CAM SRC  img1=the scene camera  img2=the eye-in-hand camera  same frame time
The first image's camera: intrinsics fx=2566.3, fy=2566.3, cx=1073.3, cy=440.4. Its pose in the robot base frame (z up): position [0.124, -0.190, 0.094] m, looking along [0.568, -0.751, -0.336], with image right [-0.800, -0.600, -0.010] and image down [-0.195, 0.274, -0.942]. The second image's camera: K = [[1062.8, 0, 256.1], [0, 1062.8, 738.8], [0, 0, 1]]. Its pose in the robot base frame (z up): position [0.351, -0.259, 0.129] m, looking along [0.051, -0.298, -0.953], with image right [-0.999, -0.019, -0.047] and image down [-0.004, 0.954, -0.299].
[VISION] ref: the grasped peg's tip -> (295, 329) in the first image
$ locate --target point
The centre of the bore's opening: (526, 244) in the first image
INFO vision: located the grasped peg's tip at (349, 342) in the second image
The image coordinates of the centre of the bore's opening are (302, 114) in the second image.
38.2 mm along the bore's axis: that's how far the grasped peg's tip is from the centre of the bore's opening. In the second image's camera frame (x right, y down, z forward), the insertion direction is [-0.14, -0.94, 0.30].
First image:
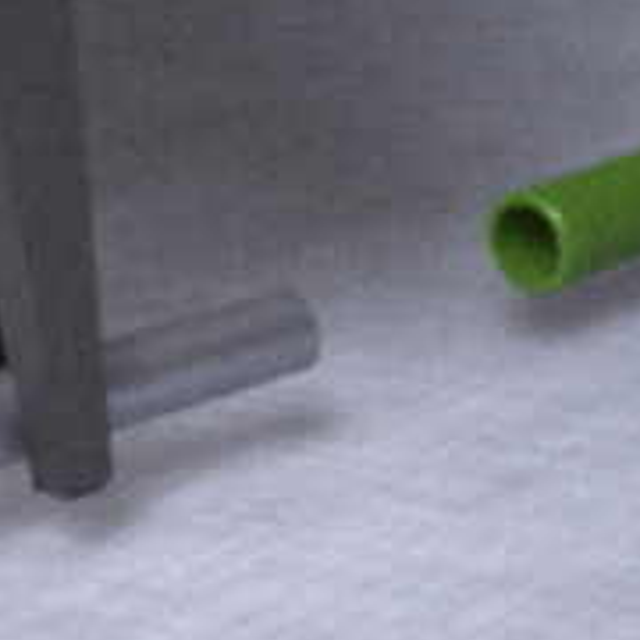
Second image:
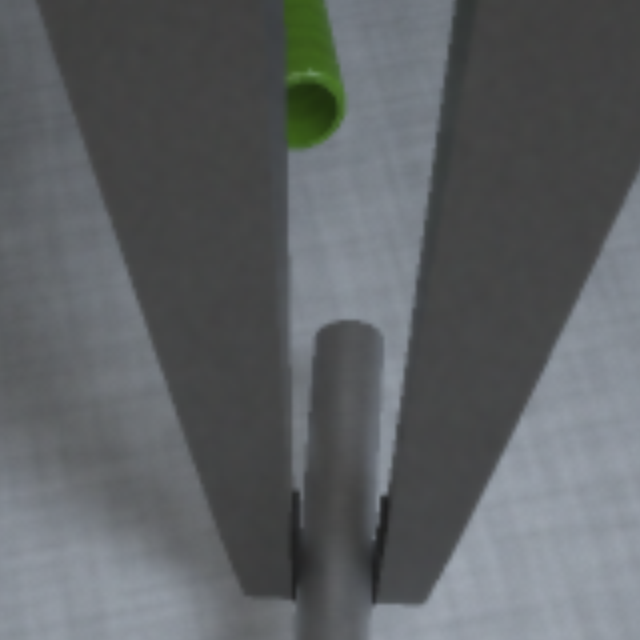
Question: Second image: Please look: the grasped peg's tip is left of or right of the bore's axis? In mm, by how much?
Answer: 0 mm

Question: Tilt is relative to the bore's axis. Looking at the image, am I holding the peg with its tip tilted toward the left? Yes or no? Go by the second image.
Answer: No

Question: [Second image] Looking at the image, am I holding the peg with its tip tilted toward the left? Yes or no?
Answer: No
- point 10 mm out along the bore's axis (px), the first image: (470, 265)
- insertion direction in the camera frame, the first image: [0.47, -0.30, 0.83]
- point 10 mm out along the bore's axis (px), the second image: (313, 170)
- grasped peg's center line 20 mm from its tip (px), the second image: (340, 483)
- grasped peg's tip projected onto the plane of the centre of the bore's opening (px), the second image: (303, 113)
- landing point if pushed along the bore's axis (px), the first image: (527, 243)
